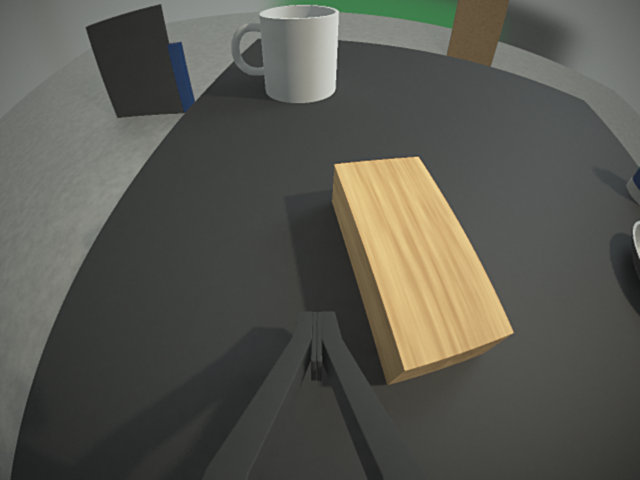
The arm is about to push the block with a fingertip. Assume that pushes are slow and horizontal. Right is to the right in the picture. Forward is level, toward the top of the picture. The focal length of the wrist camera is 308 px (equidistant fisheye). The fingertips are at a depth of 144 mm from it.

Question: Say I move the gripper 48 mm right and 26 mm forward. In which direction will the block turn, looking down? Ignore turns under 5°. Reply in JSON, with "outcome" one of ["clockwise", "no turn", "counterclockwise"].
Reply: {"outcome": "counterclockwise"}

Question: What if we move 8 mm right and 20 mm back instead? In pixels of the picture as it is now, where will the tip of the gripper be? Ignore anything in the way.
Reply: (333, 360)

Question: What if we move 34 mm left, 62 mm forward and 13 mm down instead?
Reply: (262, 235)

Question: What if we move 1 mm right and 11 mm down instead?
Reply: (319, 329)

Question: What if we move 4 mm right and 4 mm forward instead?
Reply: (325, 312)

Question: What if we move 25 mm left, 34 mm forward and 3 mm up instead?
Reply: (269, 257)

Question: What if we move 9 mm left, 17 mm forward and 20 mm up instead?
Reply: (297, 269)
